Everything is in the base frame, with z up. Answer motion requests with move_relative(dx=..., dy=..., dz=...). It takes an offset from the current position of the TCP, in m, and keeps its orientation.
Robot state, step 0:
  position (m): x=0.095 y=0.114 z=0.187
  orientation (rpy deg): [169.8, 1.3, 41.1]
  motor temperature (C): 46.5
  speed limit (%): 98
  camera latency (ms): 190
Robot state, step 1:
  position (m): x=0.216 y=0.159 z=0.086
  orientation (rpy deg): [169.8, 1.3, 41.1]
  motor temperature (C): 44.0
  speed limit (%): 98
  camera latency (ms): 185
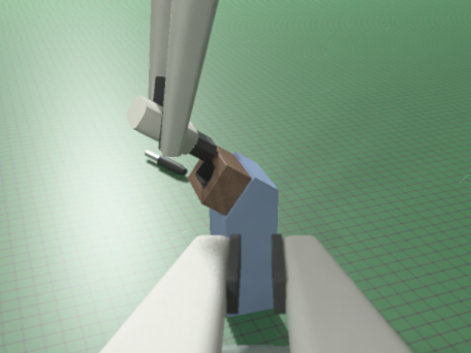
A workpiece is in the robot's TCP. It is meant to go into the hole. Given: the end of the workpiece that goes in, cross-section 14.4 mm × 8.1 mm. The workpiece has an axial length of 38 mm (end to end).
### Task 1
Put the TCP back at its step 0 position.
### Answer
move_relative(dx=-0.121, dy=-0.045, dz=0.101)

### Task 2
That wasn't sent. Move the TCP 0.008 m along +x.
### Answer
move_relative(dx=0.008, dy=0.000, dz=0.000)
